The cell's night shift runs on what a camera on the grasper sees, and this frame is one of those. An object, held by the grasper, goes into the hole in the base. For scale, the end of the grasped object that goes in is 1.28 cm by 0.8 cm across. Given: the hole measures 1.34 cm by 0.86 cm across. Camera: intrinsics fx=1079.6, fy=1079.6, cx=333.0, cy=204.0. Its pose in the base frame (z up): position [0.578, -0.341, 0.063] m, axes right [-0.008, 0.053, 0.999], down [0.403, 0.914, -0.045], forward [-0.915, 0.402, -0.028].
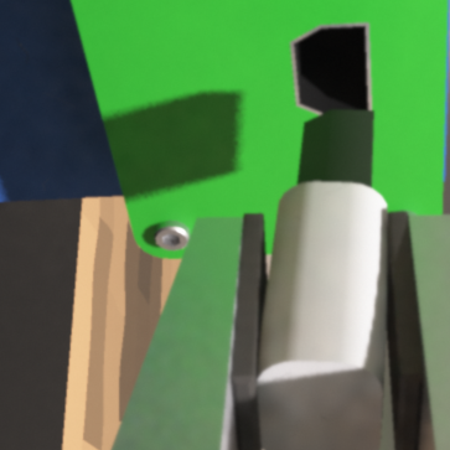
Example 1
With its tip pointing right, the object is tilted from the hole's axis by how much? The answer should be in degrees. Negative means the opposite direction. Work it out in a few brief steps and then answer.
Tip at (338, 153)
30 mm back along its center line: (324, 346)
If it were straight, that would be at (343, 361)
The difference has a component of 18.5 px left
At about 10.38 px/mm, that's 18.5 / 10.38 = 1.8 mm
Its tail end leans asin(1.8 / 30) = 3° that way, so its tip points right
So: 3
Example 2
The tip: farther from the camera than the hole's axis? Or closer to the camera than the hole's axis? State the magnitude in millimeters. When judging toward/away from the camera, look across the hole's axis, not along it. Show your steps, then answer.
Tip at (338, 153), hole at (331, 72)
Gap along the axis ≈ 10.9 mm
Pushed straight in, it lands at (337, 93)
Its miss has a component of 21.0 px farther from the camera
Scale that way ≈ 6.41 px/mm
Offset = 21.0 / 6.41 = 3.3 mm
So: 3.3 mm farther
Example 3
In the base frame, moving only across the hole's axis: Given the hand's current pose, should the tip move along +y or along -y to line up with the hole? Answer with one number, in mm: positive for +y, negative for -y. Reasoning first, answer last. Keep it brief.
Move right ≈ -0.6 mm, along [-0.01, 0.03, 1.00]
Move farther from the camera ≈ -3.3 mm, along [-0.36, 0.93, -0.03]
y: -0.6 × 0.03 + -3.3 × 0.93 = -3.1 mm
So: -3.1
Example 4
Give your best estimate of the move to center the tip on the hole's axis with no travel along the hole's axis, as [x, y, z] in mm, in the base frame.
[1.2, -3.1, -0.5]
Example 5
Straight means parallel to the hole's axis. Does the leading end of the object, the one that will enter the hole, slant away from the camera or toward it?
away
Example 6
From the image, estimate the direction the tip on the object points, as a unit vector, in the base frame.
[-0.95, -0.29, 0.06]
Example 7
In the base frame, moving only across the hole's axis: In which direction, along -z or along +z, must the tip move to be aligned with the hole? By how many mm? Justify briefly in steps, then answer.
Move right ≈ -0.6 mm, along [-0.01, 0.03, 1.00]
Move farther from the camera ≈ -3.3 mm, along [-0.36, 0.93, -0.03]
z: -0.6 × 1.0 + -3.3 × -0.03 = -0.5 mm
So: 0.5 mm -z
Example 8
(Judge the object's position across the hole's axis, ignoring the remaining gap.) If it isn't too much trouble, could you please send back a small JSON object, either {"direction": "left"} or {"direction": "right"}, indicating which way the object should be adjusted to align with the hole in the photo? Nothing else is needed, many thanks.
{"direction": "left"}
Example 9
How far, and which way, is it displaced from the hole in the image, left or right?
0.6 mm right
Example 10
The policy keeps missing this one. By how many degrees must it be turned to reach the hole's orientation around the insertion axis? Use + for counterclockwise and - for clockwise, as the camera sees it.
3°
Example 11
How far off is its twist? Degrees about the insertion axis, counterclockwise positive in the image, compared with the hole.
-3
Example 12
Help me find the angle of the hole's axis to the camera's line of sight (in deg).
38
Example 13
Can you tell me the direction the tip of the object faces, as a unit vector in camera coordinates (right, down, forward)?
[0.05, -0.65, 0.75]
